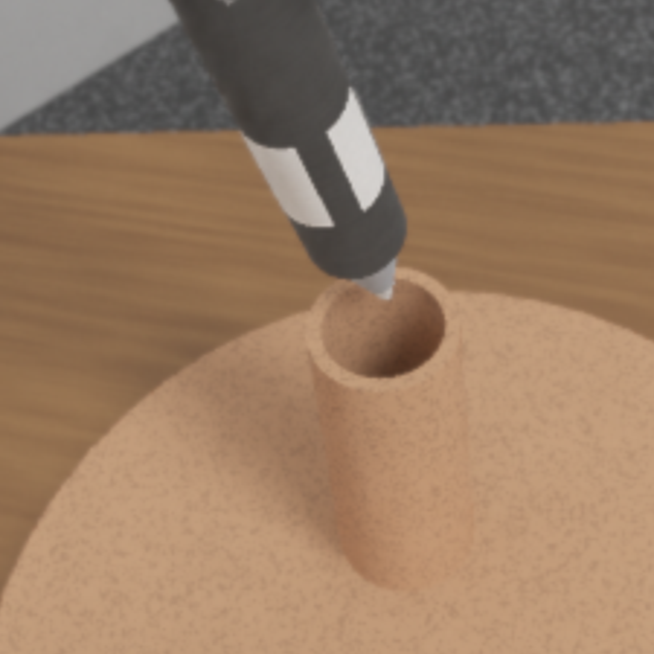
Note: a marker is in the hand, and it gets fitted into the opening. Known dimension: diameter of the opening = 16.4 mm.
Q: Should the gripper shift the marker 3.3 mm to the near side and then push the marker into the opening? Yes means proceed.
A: No. Swing the marker's rear end 9° right and 13° to the far side, pivoting on its bottom. Then make that move, and push it straight in.
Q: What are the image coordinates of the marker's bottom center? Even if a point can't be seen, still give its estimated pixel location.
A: (386, 295)
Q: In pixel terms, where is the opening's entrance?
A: (383, 326)
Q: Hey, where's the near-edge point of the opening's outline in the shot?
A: (388, 378)
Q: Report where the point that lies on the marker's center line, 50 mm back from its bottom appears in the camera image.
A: (285, 86)
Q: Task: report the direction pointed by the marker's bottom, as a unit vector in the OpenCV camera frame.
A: [0.22, 0.60, 0.76]
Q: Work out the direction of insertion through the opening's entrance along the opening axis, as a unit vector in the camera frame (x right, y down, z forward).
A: [0.09, 0.79, 0.61]
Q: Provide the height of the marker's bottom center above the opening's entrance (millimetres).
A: 2.1 mm
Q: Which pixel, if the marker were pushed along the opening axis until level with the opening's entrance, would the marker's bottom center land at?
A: (387, 305)
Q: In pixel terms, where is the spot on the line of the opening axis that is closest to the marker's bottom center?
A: (381, 316)
